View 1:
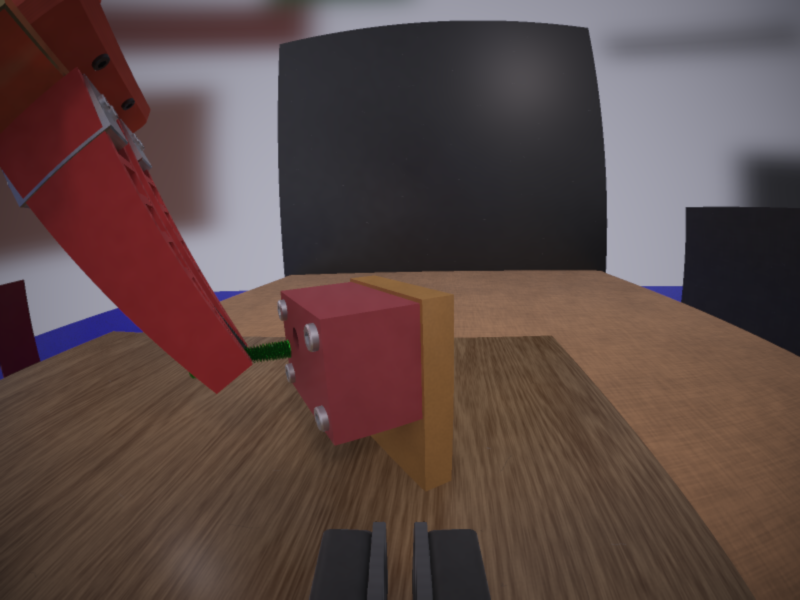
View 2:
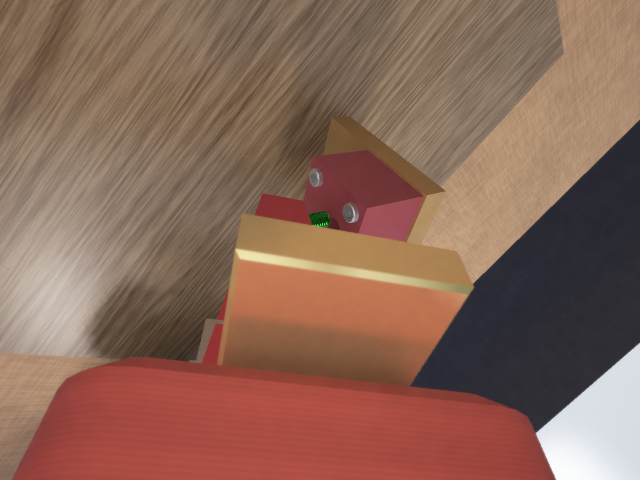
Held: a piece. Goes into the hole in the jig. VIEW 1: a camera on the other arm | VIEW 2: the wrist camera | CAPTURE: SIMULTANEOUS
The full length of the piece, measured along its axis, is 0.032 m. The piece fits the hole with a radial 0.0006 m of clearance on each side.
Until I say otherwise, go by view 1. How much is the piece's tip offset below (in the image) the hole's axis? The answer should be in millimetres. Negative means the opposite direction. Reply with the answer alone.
2.6
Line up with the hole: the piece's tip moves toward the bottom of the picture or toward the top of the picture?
up
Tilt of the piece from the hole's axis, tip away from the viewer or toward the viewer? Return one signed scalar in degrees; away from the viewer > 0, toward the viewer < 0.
-2
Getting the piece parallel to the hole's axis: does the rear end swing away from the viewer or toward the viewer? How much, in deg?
toward, 2°
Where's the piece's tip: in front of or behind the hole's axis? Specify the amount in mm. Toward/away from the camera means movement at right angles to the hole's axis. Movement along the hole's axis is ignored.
behind, 2.9 mm
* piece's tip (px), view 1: [289, 348]
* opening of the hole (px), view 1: [295, 338]
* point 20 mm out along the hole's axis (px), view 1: [230, 349]
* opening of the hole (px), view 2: [333, 227]
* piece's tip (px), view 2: [325, 219]
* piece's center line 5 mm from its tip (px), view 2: [314, 221]
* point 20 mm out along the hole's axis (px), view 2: [285, 239]
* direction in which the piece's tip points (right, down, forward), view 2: [0.81, -0.18, 0.56]
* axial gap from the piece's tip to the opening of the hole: 1.9 mm
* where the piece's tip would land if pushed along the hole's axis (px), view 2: [329, 218]
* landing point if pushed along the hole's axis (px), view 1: [295, 347]
